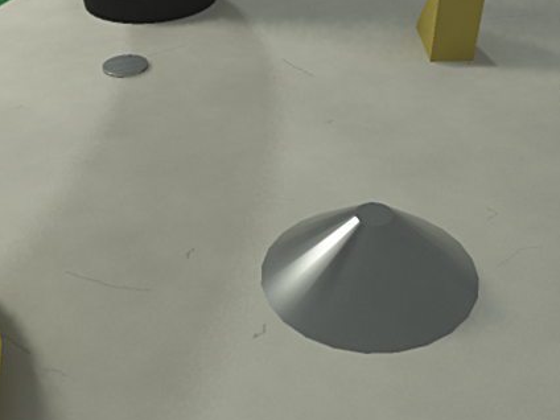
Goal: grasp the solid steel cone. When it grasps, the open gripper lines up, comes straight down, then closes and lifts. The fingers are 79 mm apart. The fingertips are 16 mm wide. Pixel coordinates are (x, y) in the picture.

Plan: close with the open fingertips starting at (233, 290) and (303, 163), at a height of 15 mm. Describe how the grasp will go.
The fingers miss it, and close on air.
